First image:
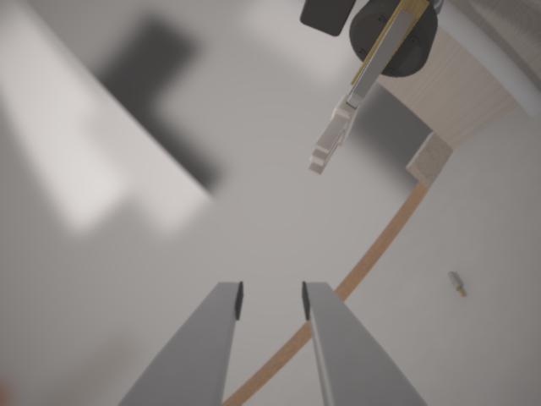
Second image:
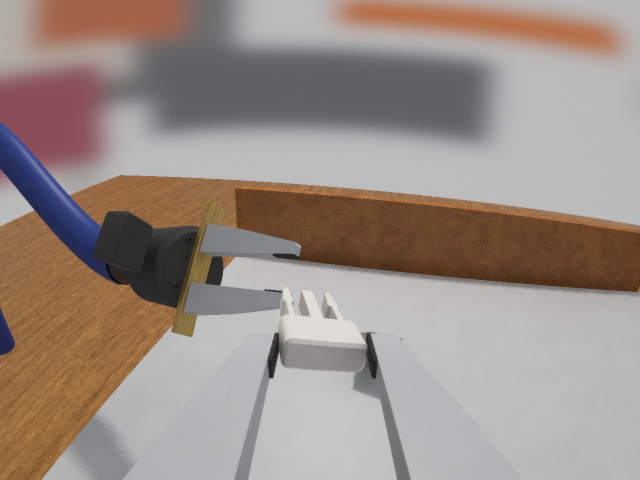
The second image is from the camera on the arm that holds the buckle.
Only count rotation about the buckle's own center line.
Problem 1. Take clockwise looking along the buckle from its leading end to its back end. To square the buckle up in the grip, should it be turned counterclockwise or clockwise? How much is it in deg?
12 degrees clockwise
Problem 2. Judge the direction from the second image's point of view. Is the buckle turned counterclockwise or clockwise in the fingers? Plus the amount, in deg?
12 degrees clockwise
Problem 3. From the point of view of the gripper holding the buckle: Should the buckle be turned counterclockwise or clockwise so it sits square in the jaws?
Counterclockwise
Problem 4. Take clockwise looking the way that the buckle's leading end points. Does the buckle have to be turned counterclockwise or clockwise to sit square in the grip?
Counterclockwise
